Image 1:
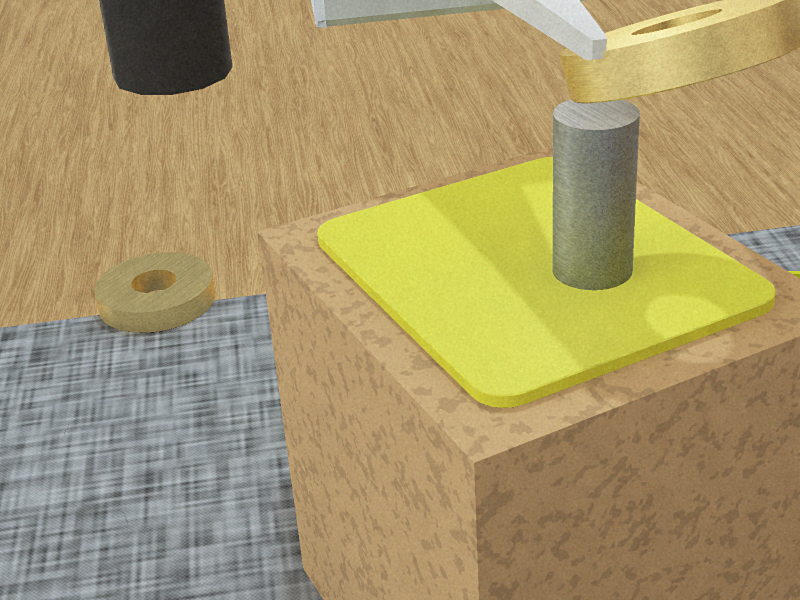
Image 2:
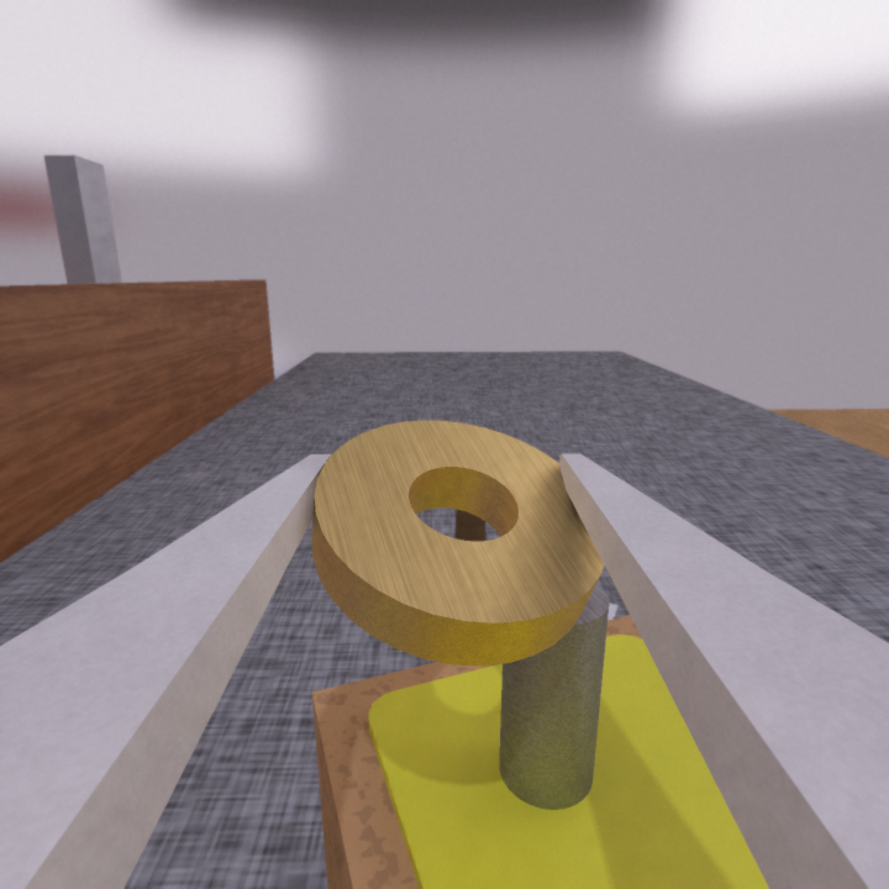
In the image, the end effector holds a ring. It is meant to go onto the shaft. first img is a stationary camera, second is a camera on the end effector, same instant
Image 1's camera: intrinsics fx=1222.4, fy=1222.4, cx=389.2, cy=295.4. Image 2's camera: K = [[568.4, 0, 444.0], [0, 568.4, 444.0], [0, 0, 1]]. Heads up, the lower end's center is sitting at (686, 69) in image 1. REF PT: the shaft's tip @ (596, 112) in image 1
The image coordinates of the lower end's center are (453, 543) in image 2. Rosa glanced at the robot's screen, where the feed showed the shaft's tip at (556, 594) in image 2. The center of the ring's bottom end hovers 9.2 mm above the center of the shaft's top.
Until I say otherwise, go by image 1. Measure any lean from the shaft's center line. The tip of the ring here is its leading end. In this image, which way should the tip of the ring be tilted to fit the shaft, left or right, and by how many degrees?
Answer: Left, 15.2 degrees
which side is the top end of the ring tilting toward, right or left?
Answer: left
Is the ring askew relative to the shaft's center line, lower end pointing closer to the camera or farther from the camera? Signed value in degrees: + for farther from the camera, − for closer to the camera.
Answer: -14.1
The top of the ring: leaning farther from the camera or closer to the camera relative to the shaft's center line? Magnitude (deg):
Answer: farther, 14.1°
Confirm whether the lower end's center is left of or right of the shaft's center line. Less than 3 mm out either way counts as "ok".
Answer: right
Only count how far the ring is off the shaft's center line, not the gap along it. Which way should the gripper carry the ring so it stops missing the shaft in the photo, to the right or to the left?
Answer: It should carry it to the left.
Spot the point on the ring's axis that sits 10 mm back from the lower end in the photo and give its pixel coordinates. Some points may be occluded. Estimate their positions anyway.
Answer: (676, 24)
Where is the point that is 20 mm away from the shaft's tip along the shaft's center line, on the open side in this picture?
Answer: (598, 26)
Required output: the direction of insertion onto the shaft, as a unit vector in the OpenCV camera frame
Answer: [0.06, 0.85, 0.52]
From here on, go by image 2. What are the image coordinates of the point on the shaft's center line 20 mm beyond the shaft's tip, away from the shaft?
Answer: (562, 495)
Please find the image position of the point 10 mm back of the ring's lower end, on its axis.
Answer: (463, 503)
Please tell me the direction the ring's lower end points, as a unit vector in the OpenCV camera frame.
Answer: [-0.18, 0.81, 0.56]
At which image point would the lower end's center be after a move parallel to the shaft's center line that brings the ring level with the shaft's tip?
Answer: (453, 586)
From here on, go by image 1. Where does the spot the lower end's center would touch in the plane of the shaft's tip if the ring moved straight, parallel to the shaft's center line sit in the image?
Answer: (684, 108)
